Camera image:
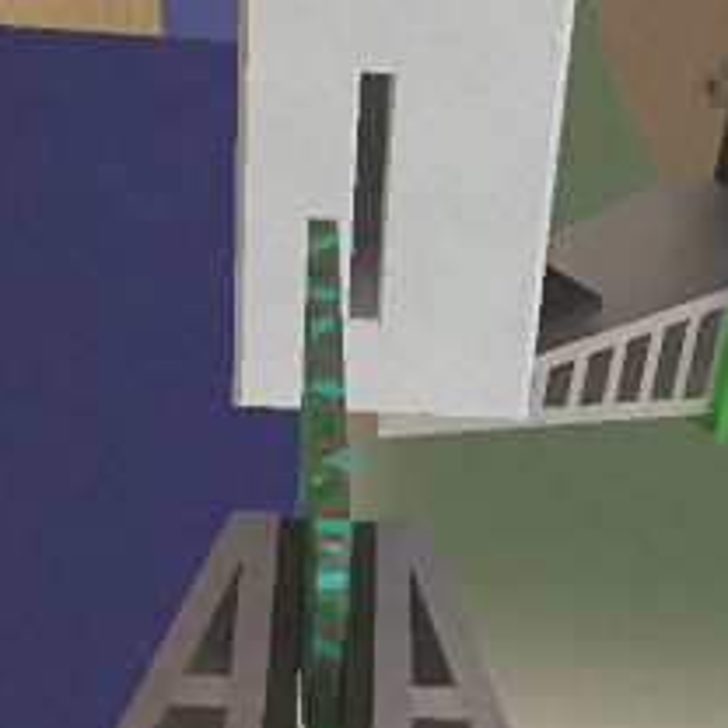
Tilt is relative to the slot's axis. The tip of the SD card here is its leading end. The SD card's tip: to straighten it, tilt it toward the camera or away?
Away, by 3°.
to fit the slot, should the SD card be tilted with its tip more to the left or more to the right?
right
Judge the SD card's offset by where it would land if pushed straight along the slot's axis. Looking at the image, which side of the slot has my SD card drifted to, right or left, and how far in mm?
Left, 4 mm
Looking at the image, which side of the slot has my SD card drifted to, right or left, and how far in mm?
Left, 4 mm
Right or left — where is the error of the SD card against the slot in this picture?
Left
